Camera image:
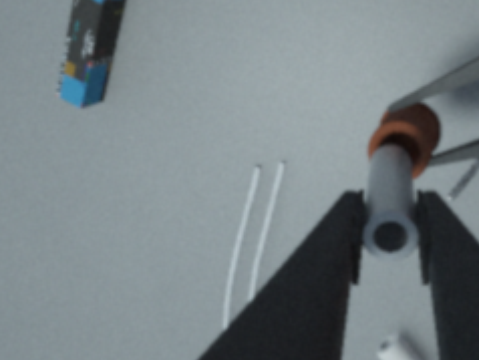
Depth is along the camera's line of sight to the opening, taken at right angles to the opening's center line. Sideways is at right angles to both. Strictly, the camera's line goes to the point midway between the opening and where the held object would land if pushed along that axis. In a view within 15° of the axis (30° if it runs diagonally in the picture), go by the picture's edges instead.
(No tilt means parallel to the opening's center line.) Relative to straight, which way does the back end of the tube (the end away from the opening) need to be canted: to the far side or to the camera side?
Far side
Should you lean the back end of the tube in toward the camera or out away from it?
away
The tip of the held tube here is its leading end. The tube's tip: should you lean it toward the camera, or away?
toward
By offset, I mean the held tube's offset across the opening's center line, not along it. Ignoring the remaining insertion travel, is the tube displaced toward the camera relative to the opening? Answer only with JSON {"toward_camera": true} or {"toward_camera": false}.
{"toward_camera": false}
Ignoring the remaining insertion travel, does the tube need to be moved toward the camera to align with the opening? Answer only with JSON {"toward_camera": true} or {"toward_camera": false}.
{"toward_camera": true}
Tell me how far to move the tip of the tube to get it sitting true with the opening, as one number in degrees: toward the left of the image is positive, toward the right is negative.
-9°
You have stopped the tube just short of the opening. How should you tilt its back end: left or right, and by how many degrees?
Left, 9°
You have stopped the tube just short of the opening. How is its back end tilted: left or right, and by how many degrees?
Right, 9°
